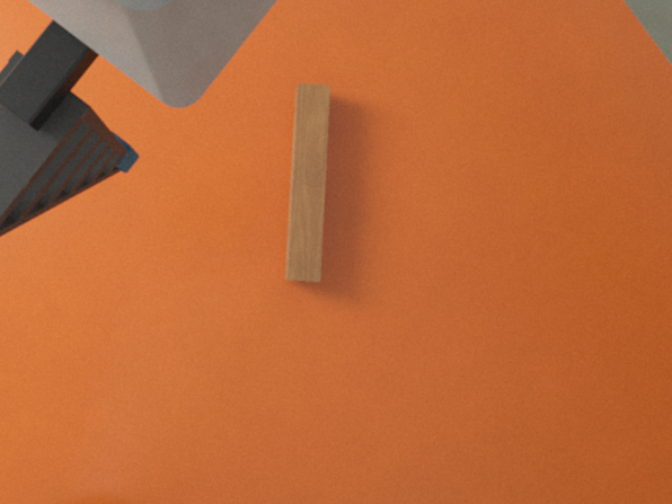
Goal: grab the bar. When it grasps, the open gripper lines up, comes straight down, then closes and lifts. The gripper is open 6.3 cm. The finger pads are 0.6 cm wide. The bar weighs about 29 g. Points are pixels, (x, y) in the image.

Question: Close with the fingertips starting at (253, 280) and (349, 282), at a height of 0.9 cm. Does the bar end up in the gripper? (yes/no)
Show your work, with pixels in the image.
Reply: Way in: clear.
The fingers overlap it by 0.9 cm from their tips.
Width at the pads: 2.0 cm
Once gripped, the pads press on it head-on.
Weight: about 29 g
Center of mass: (307, 183), 6.4 cm horizontally from the middle of where it's gripped
The pads can hold that.
Answer: yes
